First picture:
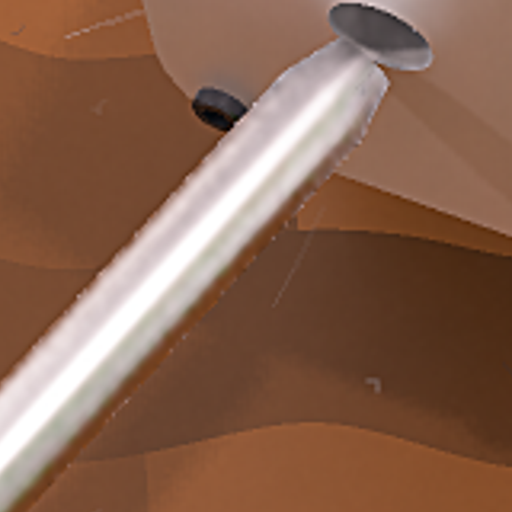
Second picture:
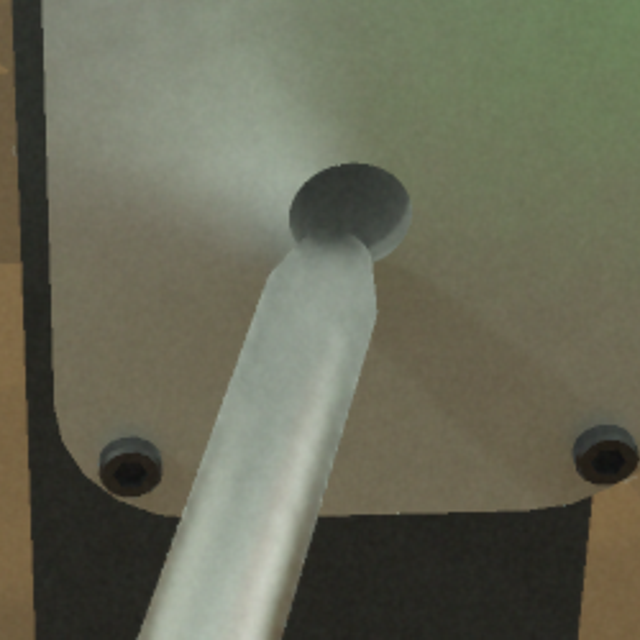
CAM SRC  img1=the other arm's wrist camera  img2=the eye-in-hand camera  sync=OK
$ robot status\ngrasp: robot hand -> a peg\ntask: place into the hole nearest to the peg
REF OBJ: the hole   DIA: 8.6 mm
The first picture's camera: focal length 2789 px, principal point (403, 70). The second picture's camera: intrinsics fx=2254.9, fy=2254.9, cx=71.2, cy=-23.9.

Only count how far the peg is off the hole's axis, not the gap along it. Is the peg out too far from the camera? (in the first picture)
Yes
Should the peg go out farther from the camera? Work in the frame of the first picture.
No
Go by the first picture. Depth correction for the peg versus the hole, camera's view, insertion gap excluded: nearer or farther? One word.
nearer
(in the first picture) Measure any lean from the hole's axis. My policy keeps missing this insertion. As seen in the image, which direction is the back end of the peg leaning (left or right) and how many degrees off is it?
Left, 16 degrees
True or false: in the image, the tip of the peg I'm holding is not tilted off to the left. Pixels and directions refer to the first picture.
True
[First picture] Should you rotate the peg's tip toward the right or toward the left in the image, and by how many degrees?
Toward the left, 16°
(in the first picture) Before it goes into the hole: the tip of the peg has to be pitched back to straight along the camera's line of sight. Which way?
Away from the lens
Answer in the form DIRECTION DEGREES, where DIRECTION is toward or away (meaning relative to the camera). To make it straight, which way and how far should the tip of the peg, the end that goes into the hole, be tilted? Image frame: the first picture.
away 13
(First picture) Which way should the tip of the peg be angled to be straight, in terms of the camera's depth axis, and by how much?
Away from the camera, 13°
